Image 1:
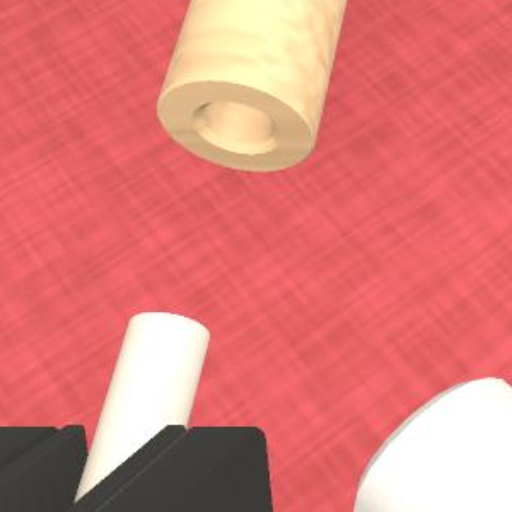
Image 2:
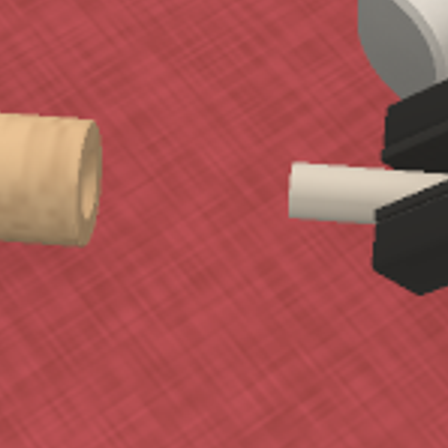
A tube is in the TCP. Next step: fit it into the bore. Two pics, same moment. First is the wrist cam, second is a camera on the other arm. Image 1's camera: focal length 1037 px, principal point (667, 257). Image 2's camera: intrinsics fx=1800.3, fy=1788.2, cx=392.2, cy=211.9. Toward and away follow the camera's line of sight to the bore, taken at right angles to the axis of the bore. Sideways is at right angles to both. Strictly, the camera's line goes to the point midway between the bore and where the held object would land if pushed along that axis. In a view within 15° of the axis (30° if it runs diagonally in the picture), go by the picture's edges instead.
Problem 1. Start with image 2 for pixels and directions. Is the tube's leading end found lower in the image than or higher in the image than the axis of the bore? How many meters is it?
0.0017 m higher
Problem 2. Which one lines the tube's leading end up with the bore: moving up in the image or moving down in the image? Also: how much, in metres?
0.0017 m down
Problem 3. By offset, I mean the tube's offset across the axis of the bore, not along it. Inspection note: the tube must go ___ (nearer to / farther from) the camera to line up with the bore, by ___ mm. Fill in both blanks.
Farther from, 2.7 mm
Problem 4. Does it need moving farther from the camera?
Yes.
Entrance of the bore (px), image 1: (237, 128)
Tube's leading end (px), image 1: (170, 330)
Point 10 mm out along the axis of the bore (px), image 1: (222, 181)
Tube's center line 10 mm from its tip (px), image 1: (150, 399)
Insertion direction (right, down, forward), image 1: [0.00, -0.85, 0.52]
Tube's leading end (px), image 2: (291, 190)
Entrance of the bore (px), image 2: (89, 183)
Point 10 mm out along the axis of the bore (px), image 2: (144, 188)
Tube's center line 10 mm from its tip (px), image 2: (347, 194)
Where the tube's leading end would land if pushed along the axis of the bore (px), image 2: (87, 174)
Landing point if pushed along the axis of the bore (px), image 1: (230, 115)
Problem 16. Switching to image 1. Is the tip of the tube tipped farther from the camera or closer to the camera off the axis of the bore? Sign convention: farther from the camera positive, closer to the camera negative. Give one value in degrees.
0
